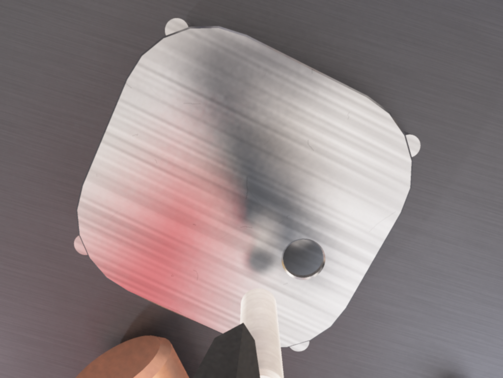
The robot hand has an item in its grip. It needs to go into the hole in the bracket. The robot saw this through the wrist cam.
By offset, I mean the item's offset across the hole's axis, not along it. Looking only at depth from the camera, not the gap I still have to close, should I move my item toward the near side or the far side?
Toward the near side.

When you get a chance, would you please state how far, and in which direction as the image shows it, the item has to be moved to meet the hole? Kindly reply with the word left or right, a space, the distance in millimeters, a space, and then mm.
right 10.3 mm

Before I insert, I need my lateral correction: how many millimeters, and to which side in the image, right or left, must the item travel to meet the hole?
10.3 mm, right

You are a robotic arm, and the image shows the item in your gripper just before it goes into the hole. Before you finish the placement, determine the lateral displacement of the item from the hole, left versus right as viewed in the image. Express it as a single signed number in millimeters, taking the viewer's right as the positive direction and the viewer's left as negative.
-10.3 mm
